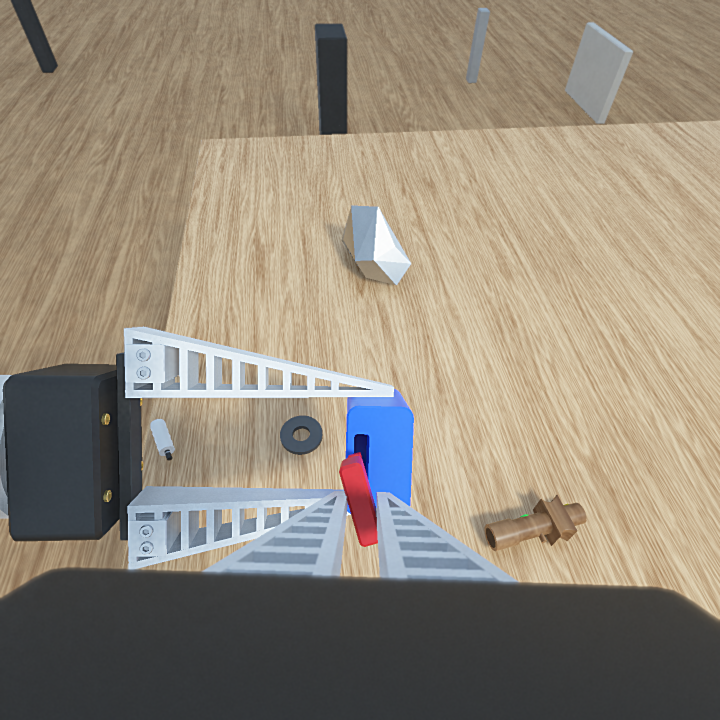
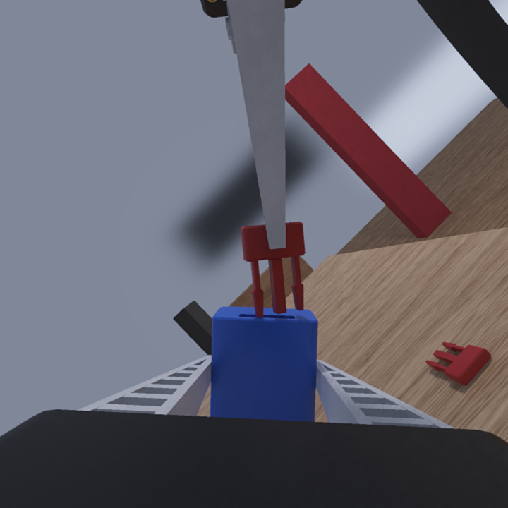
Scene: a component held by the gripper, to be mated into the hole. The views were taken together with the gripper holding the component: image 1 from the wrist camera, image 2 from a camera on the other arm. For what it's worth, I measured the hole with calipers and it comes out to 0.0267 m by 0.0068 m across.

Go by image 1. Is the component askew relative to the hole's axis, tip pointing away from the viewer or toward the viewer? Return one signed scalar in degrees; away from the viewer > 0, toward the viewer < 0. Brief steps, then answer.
If it were straight, the component would be seen about 20° from end-on
It's seen about 12° from end-on
Its rear end leans 20 - 12 = 8° toward the viewer, so its tip points away from the viewer
Answer: 8
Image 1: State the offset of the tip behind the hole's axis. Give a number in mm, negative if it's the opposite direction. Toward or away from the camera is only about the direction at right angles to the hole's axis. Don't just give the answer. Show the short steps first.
Image 1: tip at (361, 478), hole at (361, 463)
Image 2: tip at (279, 312), hole at (266, 316)
Let g be the gap along the axis, d the offset away from image 1's camera, and s the offset to the right in image 1
s ≈ -0.3 mm
In image 1 it looks 6.4 mm out along the axis: 0.31 g + 0.95 d = 6.4
In image 2 it looks 2.0 mm out along the axis: 0.98 g + 0.02 d + 0.21 s = 2.0
Solving: g = 2.0 mm, d = 6.1 mm
Answer: 6.1
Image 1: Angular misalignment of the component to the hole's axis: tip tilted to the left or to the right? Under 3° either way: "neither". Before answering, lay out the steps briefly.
Tip at (361, 478)
30 mm back along its center line: (360, 496)
If it were straight, that would be at (363, 506)
The difference has a component of 1.9 px to the left
At about 2.66 px/mm, that's 1.9 / 2.66 = 0.7 mm
Its rear end leans asin(0.7 / 30) = 1° that way, so its tip points to the right
Answer: neither
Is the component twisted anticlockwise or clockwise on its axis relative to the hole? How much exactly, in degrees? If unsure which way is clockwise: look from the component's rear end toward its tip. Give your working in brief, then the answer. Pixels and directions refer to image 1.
Across its tip, its midline runs from (355, 480) to (367, 477)
Matched to the hole, that would run from (355, 478) to (367, 478)
So it's rolled about 18° anticlockwise
Answer: Anticlockwise, 18°
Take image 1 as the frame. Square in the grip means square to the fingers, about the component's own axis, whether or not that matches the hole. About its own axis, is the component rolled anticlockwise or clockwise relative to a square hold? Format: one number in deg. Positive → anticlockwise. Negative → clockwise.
18
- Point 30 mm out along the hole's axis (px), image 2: (268, 253)
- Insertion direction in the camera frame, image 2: [-0.03, 1.00, 0.03]
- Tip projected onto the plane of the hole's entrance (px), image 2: (279, 316)
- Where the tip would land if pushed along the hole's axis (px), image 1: (361, 477)
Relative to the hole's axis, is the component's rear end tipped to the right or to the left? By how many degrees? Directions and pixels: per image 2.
Left, 7°
